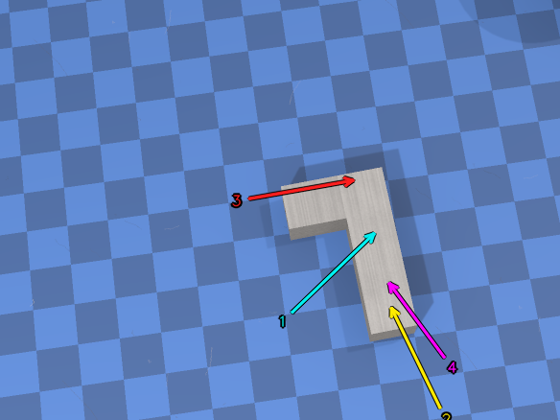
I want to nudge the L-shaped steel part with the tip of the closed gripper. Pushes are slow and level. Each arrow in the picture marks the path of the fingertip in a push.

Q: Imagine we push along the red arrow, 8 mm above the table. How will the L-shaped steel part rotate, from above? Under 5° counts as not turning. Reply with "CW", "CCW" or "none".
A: CW
